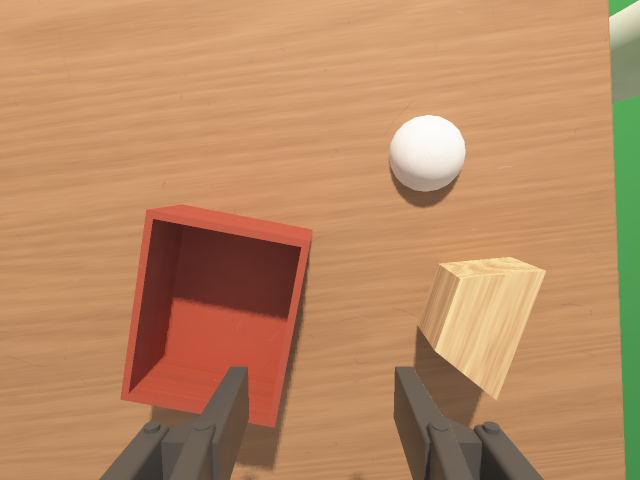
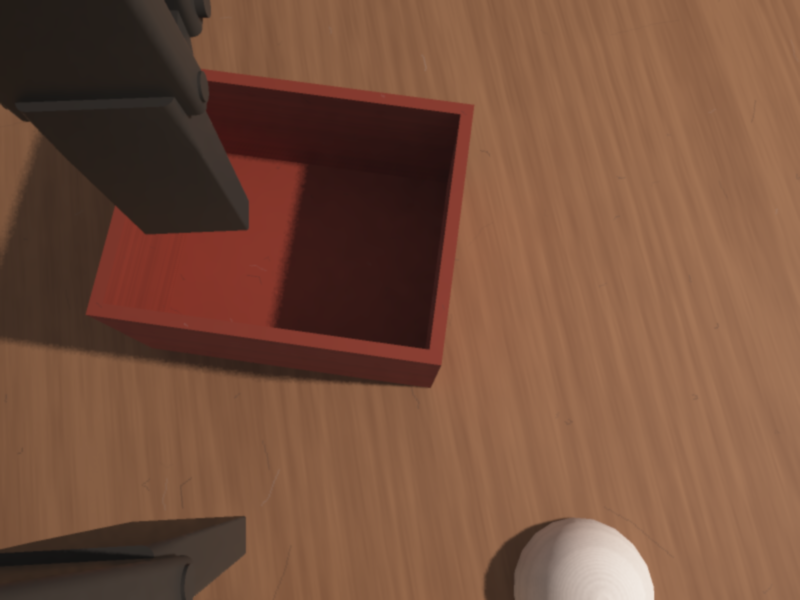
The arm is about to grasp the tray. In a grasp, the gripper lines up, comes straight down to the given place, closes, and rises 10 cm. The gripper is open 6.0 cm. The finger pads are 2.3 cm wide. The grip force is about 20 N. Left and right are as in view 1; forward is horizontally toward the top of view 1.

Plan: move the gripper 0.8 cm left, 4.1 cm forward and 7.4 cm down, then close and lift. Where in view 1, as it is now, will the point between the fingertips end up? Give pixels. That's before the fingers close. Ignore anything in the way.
(306, 261)

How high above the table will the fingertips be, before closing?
3.2 cm

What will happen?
It's held firmly, and lifts cleanly.
